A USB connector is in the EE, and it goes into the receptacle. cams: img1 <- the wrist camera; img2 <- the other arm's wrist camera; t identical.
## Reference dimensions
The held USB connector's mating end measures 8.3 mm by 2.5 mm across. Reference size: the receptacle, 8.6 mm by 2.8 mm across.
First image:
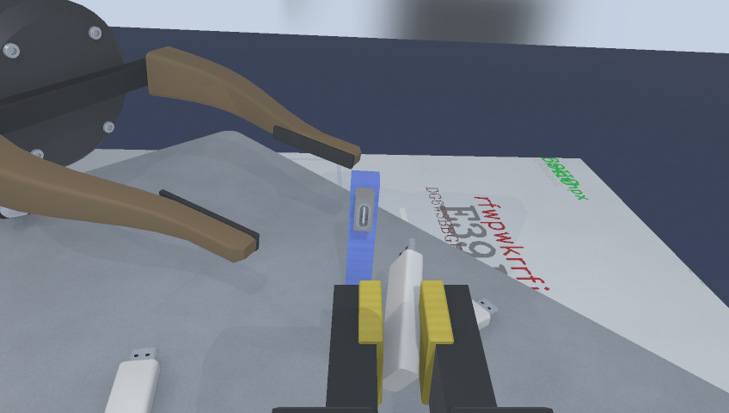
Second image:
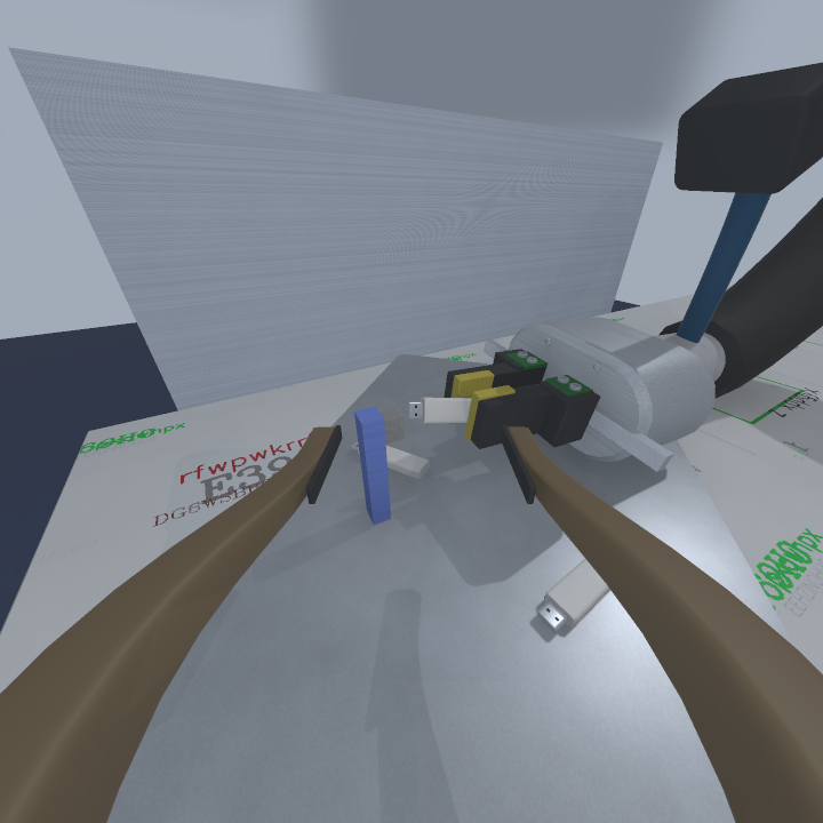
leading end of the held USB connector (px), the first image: [407, 245]
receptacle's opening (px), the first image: [363, 216]
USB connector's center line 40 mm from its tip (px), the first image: [399, 353]
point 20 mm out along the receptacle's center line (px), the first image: [363, 251]
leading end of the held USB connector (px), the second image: [408, 410]
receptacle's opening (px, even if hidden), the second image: [401, 423]
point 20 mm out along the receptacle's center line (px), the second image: [443, 412]
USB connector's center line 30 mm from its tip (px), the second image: [464, 410]
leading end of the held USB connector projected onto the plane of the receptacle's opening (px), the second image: [389, 415]
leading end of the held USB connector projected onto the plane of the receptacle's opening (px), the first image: [405, 228]
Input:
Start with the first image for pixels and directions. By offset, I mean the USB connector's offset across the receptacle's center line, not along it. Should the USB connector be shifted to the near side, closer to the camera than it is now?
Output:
Yes
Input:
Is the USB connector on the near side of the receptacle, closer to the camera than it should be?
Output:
No
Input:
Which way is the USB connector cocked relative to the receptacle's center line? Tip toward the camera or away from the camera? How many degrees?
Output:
toward, 11°
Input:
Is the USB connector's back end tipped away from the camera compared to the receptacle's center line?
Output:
yes
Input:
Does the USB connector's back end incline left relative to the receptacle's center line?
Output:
yes
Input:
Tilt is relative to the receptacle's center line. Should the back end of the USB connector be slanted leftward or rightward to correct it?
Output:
It should be slanted rightward.
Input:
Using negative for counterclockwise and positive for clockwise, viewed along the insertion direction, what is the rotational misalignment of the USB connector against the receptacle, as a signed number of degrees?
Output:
+27°
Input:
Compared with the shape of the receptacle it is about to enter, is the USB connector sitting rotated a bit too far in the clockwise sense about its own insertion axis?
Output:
Yes
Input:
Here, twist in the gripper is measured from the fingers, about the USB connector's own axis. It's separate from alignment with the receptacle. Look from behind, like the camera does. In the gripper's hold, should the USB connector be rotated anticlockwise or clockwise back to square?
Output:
It should be rotated anticlockwise by 29 degrees.
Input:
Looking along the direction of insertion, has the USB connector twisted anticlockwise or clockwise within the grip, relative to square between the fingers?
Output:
clockwise
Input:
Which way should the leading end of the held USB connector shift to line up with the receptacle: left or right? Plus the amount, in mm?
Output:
left, 14 mm
